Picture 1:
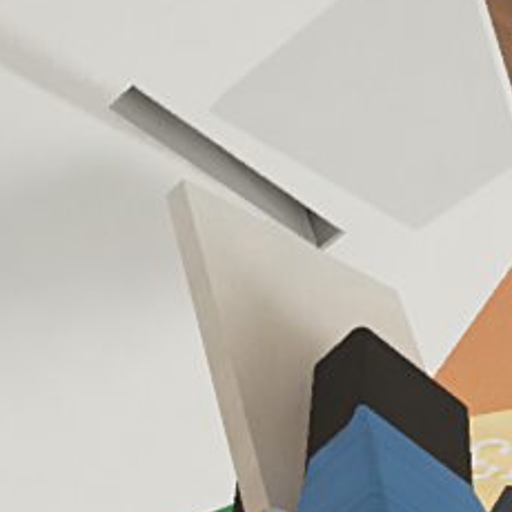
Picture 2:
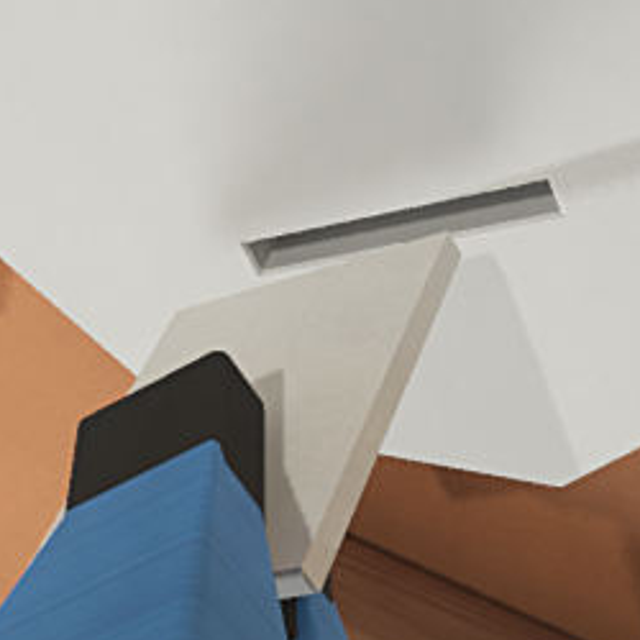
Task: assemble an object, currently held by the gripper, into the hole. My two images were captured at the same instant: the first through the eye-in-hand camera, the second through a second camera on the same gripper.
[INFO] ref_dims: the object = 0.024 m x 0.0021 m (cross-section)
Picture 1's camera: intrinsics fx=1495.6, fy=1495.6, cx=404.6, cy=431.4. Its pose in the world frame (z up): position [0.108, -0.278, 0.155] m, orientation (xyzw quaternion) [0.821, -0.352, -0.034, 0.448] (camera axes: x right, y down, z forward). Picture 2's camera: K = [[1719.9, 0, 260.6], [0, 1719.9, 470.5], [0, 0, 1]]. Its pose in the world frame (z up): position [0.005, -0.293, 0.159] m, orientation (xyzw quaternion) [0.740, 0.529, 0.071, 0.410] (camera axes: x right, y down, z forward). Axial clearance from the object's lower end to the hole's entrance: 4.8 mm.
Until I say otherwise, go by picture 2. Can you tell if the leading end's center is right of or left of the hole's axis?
left
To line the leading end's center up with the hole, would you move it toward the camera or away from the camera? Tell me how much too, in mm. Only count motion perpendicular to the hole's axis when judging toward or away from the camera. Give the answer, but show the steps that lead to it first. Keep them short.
Picture 2: leading end at [312, 282], hole at [395, 230]
Picture 1: leading end at [288, 244], hole at [232, 175]
Let g be the gap along the axis, d the offset away from picture 2's camera, and s the offset to the right in picture 2
s ≈ -3.7 mm
In picture 2 it looks 5.9 mm out along the axis: 0.64 g + 0.76 d + 0.02 s = 5.9
In picture 1 it looks 2.8 mm across the axis (right is positive): 0.97 d + 0.23 s = 2.8
Solving: g = 4.9 mm, d = 3.8 mm
So: toward, 3.8 mm
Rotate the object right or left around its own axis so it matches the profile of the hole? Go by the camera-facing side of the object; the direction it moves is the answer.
right
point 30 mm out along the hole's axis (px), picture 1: [315, 459]
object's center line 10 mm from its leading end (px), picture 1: [315, 332]
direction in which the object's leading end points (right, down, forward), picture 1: [-0.26, -0.76, 0.60]
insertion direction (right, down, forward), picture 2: [0.33, -0.68, 0.65]
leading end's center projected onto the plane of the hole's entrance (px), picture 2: [332, 242]
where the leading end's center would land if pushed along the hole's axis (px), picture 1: [275, 205]
